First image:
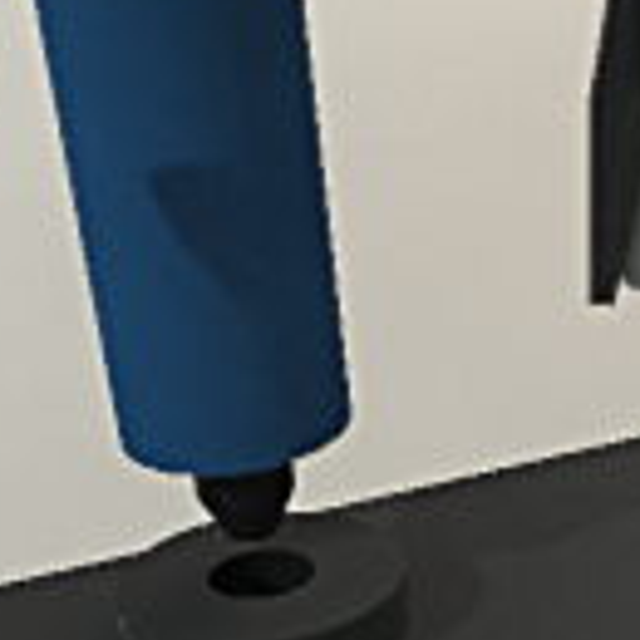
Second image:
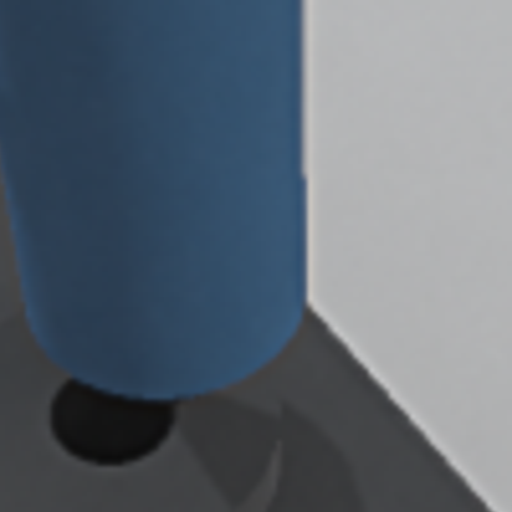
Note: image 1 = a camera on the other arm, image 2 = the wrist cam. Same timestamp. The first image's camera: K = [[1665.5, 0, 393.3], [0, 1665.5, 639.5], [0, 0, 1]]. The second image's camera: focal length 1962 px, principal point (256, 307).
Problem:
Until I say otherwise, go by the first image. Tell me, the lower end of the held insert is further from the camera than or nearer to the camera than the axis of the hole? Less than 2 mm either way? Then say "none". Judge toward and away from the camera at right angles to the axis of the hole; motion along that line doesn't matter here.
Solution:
further

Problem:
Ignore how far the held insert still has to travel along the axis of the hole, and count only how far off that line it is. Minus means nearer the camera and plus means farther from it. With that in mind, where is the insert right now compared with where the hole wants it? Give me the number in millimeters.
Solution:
+4.2 mm

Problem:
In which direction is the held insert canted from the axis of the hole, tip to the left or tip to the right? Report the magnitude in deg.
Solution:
right, 1°

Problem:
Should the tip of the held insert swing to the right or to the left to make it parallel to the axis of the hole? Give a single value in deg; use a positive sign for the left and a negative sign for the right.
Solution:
+1

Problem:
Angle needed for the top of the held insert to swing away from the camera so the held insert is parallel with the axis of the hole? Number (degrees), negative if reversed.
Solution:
+2

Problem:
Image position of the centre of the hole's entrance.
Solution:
(261, 573)

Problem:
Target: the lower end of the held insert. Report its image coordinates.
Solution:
(252, 530)

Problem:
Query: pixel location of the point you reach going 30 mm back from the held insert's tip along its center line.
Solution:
(190, 127)

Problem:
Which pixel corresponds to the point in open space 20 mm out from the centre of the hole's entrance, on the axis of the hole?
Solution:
(228, 310)

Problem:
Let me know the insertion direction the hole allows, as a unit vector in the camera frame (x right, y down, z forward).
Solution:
[0.07, 0.87, 0.49]

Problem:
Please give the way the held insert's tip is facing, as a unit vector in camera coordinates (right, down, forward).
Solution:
[0.09, 0.85, 0.52]

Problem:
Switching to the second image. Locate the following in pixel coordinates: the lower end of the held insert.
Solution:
(174, 379)

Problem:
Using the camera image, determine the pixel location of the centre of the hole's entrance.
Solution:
(112, 414)

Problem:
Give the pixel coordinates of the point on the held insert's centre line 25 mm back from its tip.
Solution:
(147, 84)

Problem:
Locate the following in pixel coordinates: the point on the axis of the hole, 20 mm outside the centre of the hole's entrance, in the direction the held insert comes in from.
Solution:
(96, 194)

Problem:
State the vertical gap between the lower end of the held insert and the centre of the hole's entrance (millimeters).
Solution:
1.6 mm

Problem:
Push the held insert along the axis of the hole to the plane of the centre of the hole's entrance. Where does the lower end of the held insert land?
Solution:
(174, 394)

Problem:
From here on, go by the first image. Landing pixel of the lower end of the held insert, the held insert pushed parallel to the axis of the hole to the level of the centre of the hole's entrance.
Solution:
(255, 548)
